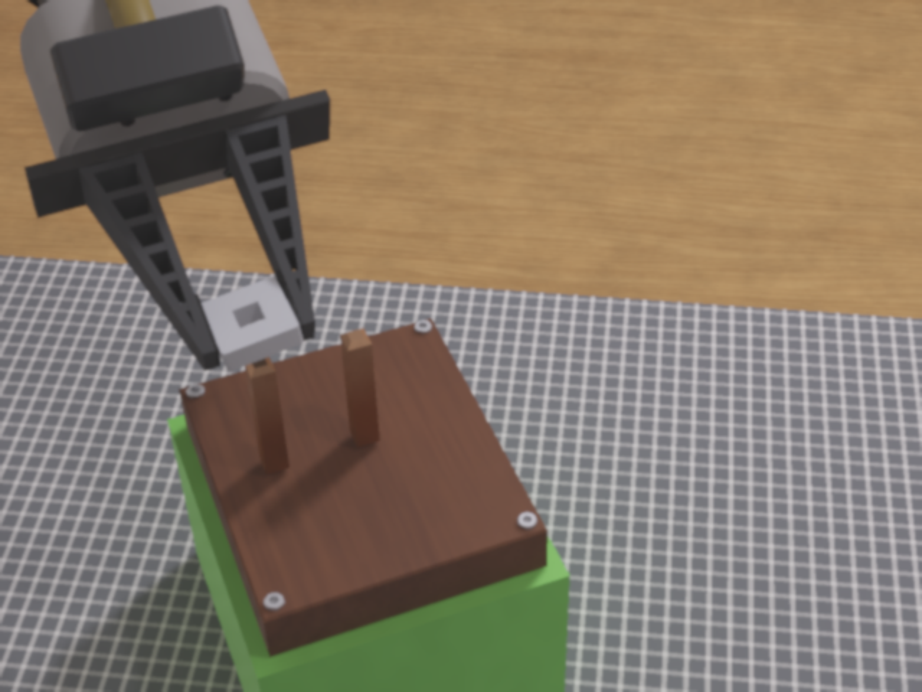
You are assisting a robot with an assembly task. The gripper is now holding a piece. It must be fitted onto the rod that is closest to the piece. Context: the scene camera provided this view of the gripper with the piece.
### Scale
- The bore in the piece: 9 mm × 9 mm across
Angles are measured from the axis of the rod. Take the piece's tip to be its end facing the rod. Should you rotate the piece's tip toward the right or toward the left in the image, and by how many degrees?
Toward the left, 6°
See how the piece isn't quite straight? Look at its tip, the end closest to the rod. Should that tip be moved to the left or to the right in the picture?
Left
